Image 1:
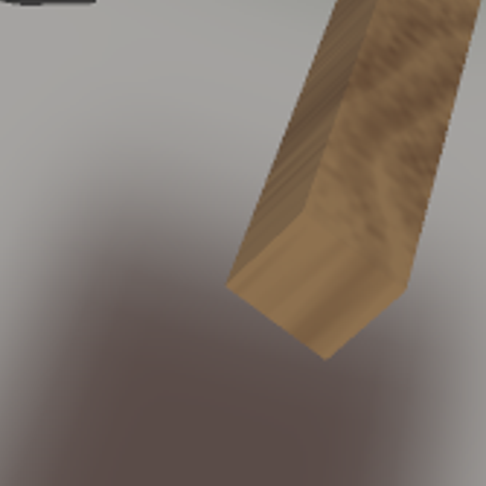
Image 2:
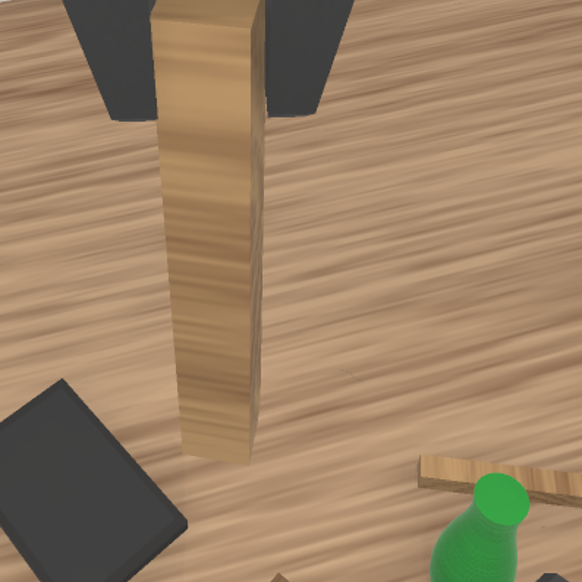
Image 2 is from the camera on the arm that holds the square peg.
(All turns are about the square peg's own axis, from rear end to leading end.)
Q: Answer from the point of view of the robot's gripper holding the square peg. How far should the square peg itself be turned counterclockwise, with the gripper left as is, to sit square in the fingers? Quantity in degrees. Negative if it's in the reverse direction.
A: 13
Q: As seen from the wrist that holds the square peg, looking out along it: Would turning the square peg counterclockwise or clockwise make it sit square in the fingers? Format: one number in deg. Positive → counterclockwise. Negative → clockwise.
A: 13
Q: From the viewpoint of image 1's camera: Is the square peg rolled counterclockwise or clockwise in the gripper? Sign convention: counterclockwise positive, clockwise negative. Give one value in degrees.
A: 13
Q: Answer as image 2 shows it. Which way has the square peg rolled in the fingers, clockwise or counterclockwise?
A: clockwise
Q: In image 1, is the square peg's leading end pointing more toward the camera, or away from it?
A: toward
